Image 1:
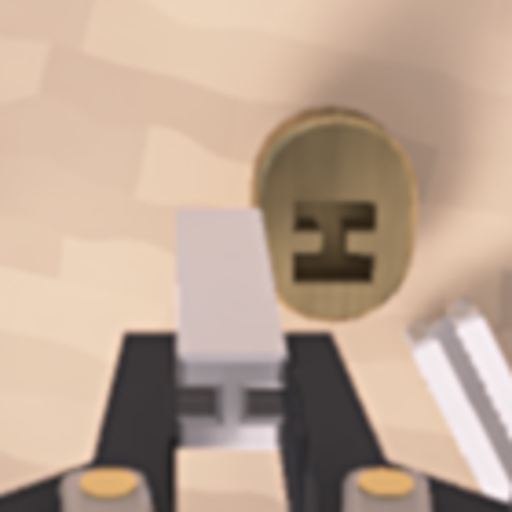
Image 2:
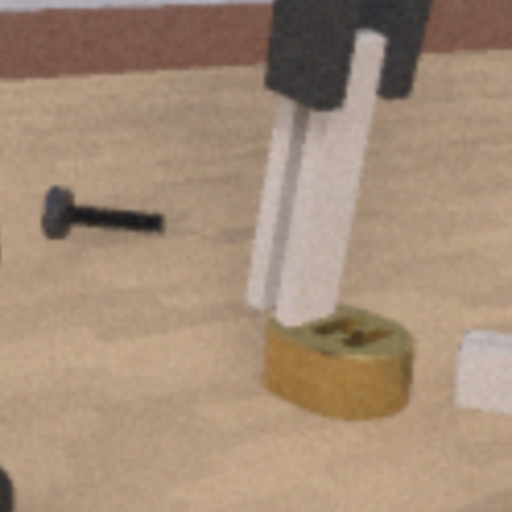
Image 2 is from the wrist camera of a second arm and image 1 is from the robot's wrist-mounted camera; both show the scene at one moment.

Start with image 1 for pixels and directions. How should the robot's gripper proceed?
Swing the grasped peg's rear end 7 degrees toward the top of the picture, pivoting on its tip. Shift the grasped peg 16.2 mm to the right and 1.2 mm toward the bottom of the picture. Then guide it straight in.
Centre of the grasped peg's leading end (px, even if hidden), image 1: (216, 246)
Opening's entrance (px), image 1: (334, 242)
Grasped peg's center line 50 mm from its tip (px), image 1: (231, 403)
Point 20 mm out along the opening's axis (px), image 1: (349, 274)
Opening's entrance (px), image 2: (351, 332)
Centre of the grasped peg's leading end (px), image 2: (289, 311)
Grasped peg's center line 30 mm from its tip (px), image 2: (318, 147)
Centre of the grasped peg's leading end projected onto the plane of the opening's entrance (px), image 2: (286, 352)
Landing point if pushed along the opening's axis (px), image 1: (215, 235)
